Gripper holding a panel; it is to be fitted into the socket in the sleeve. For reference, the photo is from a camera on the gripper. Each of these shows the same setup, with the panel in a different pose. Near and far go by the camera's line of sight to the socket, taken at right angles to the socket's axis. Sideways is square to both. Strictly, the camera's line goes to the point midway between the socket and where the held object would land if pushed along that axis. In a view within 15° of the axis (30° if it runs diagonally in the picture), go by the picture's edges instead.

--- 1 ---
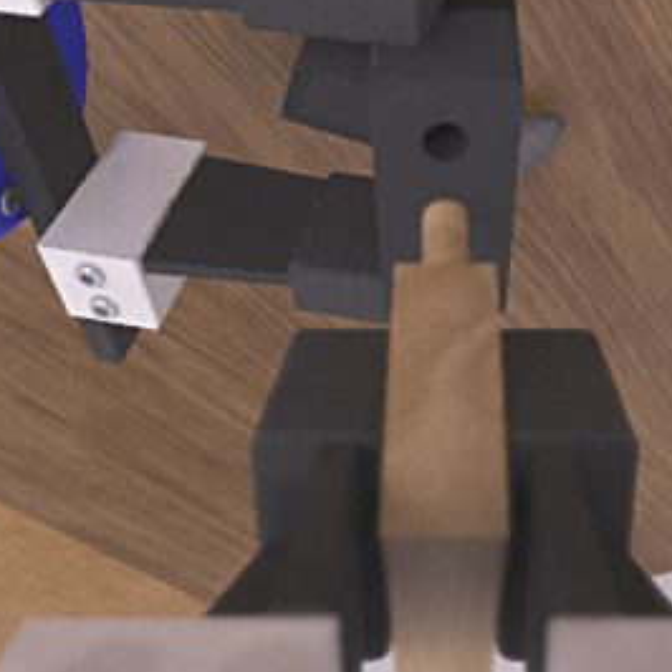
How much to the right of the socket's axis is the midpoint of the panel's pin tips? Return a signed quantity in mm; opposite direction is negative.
0.0
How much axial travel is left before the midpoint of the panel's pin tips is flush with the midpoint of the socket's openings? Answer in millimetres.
12.4 mm

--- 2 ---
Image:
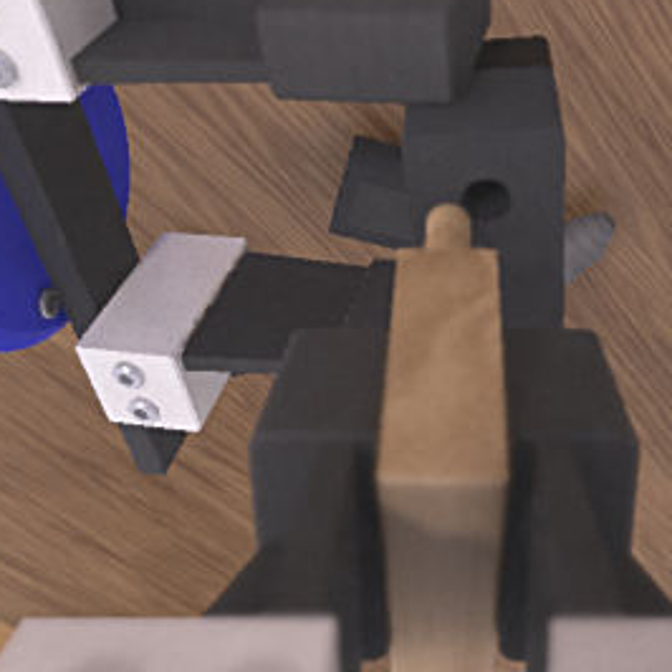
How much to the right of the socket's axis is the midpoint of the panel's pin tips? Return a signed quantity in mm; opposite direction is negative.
-5.3
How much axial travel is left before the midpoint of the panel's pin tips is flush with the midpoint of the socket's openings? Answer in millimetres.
0.9 mm

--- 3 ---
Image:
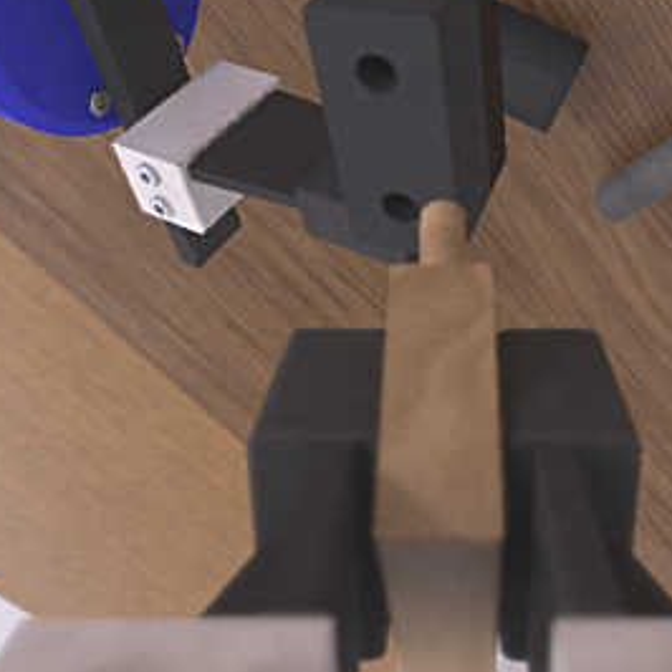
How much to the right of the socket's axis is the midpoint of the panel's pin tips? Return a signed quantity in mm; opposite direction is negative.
14.7
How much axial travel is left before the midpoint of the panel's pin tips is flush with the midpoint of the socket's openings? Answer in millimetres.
19.7 mm

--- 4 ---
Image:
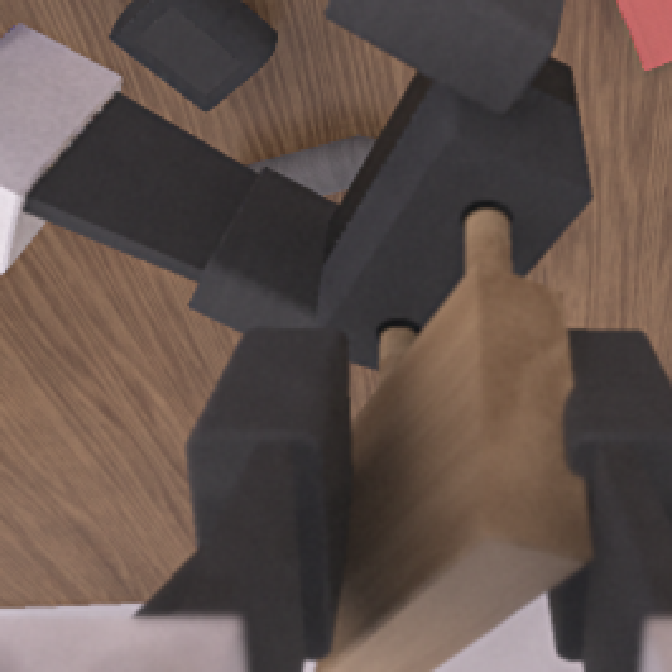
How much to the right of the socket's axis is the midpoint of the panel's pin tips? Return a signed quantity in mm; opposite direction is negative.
0.1
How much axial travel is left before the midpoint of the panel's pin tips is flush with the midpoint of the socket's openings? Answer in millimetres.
0.3 mm

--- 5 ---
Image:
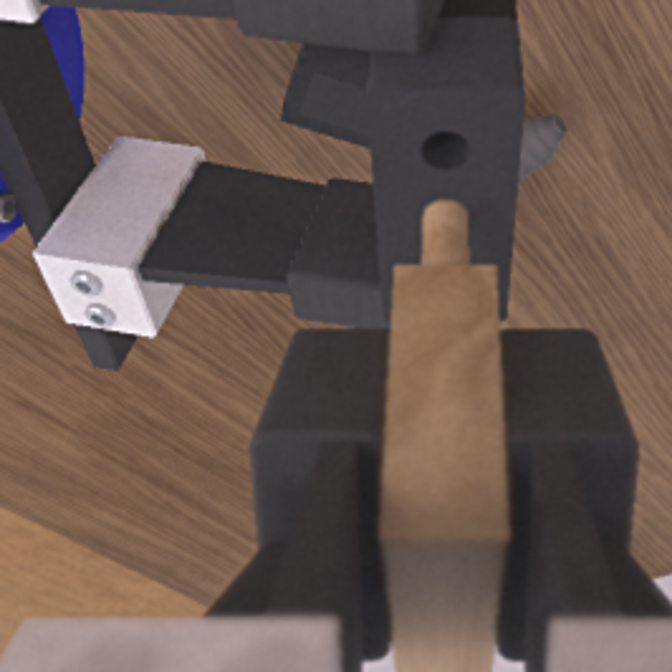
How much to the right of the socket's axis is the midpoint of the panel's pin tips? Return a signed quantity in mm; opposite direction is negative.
0.0
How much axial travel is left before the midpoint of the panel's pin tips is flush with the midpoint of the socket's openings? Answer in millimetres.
10.5 mm

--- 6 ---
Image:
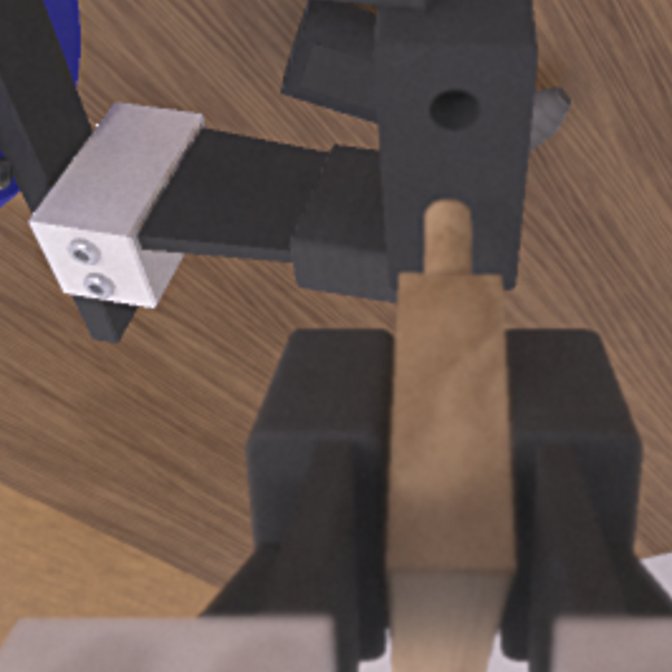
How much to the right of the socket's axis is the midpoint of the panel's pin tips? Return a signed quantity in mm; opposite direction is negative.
-1.2
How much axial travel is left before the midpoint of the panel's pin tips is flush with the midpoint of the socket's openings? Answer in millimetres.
11.7 mm

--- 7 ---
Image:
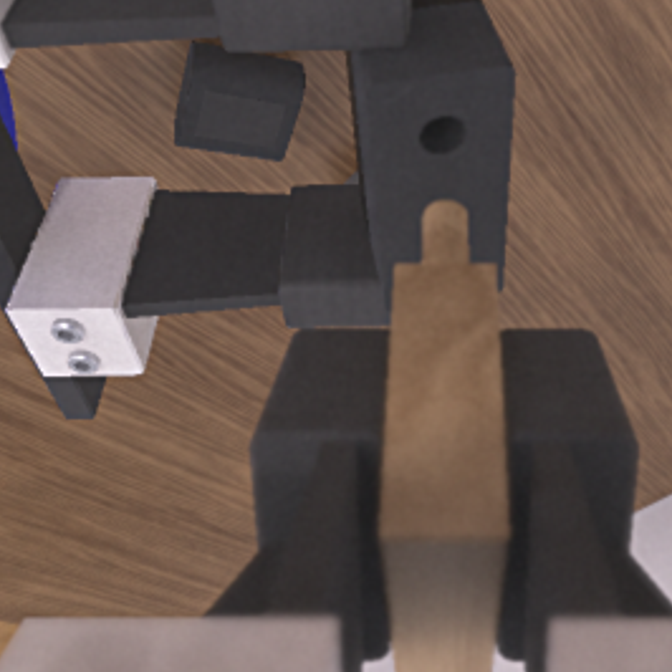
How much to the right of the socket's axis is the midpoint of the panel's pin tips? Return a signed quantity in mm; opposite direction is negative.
-2.8
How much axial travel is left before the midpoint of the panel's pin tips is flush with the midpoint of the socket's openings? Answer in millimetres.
14.8 mm

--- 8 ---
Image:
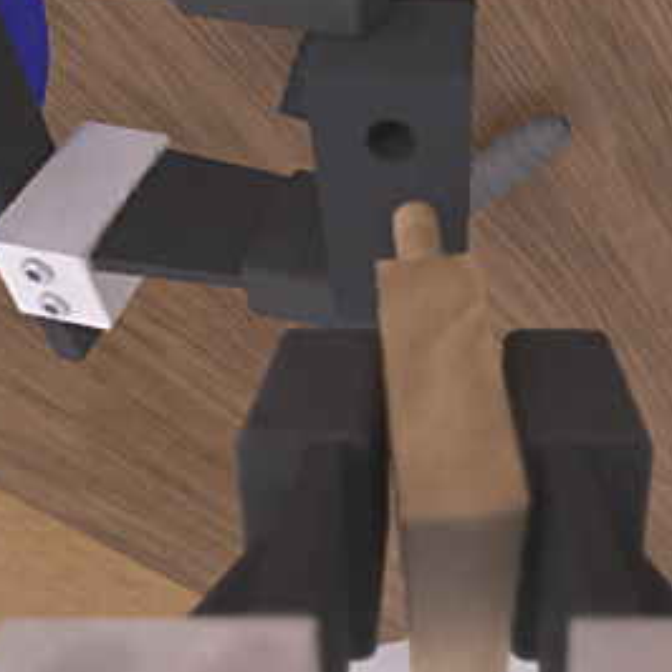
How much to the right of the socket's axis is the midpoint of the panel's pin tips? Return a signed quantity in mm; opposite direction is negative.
3.5
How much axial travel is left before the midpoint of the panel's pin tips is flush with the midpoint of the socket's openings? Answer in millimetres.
6.2 mm
